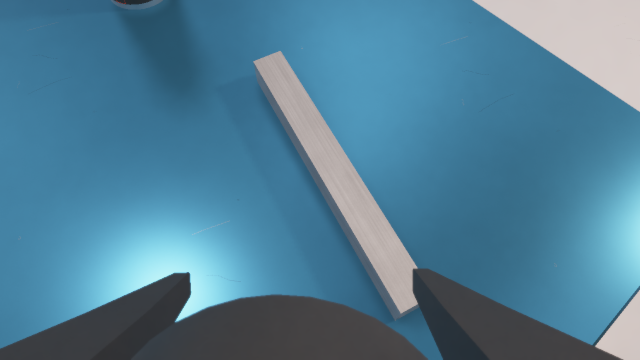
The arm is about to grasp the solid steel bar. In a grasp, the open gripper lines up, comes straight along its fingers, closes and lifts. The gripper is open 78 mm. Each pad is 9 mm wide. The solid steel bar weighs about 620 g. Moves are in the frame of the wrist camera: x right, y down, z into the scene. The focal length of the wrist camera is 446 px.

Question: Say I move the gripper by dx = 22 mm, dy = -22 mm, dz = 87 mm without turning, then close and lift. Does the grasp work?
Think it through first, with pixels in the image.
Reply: Open fingertips: (276, 206) and (418, 204)
Their height above the table: 29 mm
Way in: clear.
Between the pads: nothing. They close 6 mm short of it.
Answer: No.

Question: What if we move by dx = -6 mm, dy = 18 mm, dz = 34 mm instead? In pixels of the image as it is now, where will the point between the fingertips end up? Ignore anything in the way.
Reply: (291, 304)

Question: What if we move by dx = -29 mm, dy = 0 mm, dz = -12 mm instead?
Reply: (211, 289)

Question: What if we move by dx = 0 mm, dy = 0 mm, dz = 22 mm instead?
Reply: (303, 268)
